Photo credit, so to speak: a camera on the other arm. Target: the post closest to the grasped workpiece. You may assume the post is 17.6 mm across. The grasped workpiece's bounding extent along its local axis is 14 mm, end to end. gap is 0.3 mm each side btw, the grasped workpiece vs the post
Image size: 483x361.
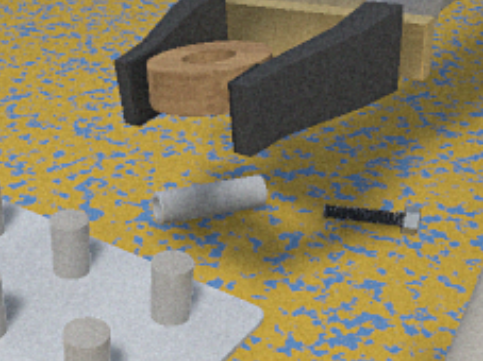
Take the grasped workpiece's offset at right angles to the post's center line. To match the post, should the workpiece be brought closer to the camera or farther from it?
Farther
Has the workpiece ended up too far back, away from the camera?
No
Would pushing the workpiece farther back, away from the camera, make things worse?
No
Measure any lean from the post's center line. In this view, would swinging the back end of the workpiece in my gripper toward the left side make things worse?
Yes
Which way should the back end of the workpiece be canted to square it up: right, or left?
It should be canted right.
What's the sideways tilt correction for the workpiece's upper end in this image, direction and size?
Right, 8°
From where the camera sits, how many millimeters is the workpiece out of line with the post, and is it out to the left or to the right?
10.3 mm, to the right
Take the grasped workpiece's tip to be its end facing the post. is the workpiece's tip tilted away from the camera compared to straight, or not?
no
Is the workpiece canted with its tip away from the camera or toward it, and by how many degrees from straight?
Tip toward the camera, 6°
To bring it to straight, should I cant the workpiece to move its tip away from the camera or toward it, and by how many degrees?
Tip away from the camera, 6°
